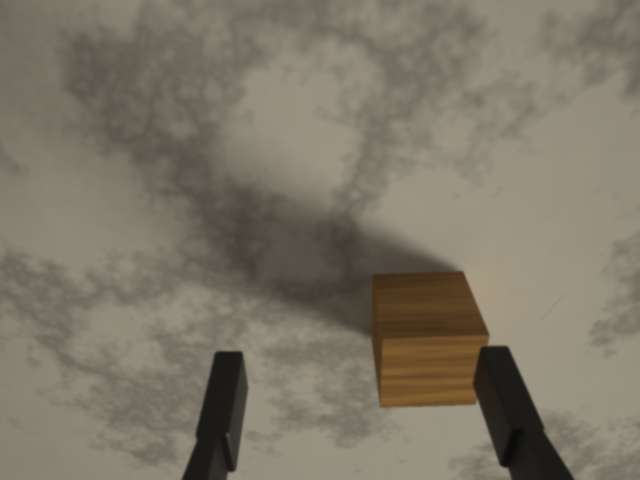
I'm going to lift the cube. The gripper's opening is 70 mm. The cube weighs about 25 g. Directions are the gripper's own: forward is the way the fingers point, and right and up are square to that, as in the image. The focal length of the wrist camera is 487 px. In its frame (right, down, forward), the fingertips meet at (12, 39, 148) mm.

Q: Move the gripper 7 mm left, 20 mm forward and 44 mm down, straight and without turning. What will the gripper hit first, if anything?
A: The cube
